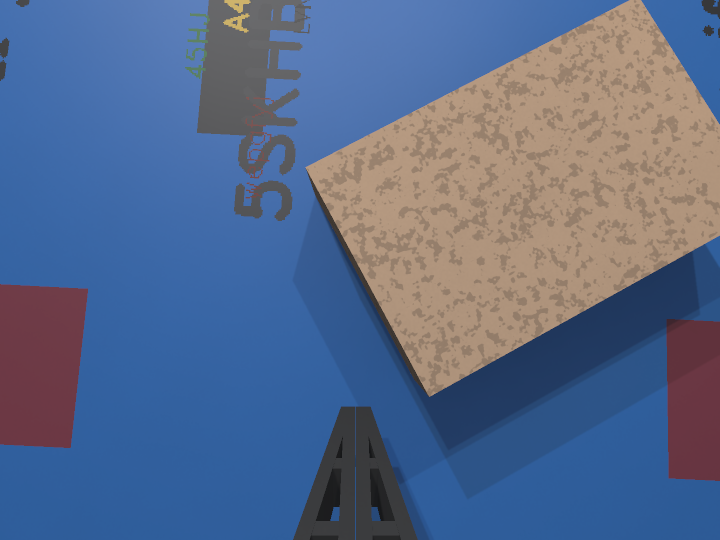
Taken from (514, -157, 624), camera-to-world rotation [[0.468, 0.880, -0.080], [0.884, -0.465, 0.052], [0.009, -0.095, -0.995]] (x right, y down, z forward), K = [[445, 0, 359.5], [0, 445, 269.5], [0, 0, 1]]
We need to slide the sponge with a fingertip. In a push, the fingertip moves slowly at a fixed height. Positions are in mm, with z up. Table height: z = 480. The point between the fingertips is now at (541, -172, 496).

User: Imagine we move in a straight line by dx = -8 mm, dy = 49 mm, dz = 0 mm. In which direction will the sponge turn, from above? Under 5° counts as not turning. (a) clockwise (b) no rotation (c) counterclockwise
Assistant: c

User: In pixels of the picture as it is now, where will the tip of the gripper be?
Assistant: (493, 312)

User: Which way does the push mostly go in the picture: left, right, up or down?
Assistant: right

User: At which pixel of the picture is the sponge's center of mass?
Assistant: (518, 200)

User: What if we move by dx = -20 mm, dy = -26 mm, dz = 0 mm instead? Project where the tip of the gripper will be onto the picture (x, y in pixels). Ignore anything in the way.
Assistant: (240, 400)

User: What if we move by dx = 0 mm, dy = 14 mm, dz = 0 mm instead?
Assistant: (401, 395)
